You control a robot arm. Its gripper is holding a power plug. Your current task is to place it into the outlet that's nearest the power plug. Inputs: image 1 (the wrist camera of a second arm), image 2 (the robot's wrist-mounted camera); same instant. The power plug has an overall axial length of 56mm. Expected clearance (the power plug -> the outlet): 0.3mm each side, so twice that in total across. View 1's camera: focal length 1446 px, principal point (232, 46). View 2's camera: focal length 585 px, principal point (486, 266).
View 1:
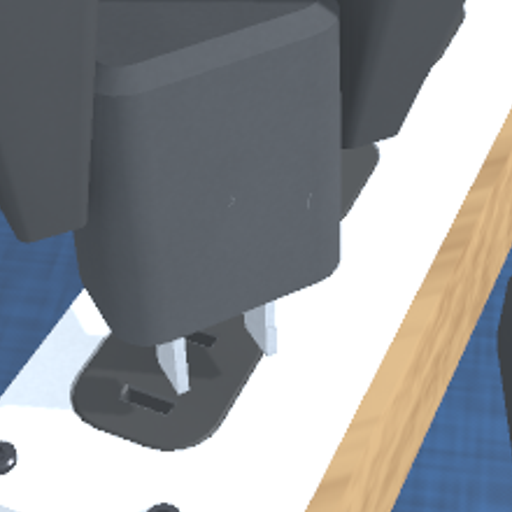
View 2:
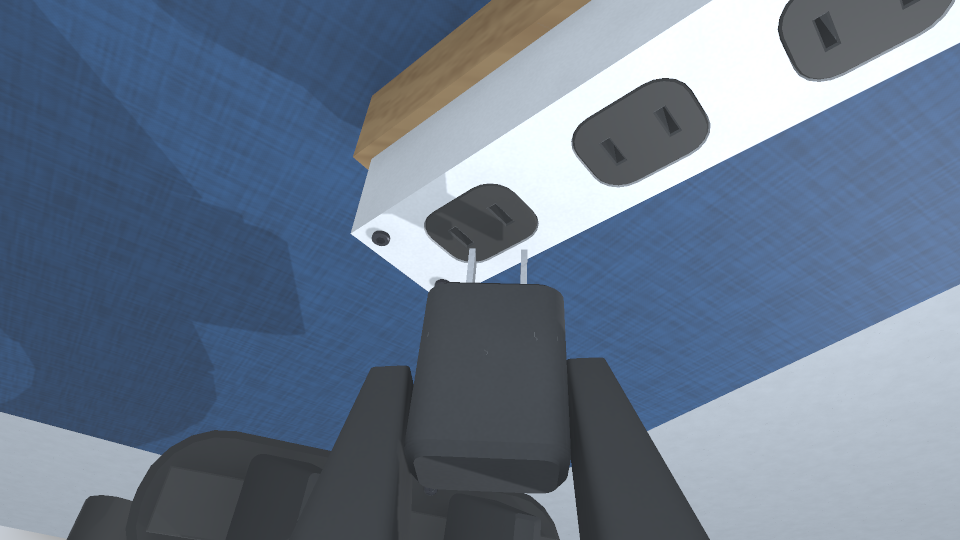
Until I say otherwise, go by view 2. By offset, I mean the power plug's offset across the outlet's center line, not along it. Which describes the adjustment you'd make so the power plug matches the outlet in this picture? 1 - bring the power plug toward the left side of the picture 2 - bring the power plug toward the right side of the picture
1
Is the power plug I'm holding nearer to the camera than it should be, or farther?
It's farther than it should be.
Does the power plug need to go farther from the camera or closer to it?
Closer to the camera, by 5.7 mm.
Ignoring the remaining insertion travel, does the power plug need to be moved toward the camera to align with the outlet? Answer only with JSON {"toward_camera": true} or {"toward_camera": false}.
{"toward_camera": true}
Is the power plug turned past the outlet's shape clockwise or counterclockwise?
clockwise
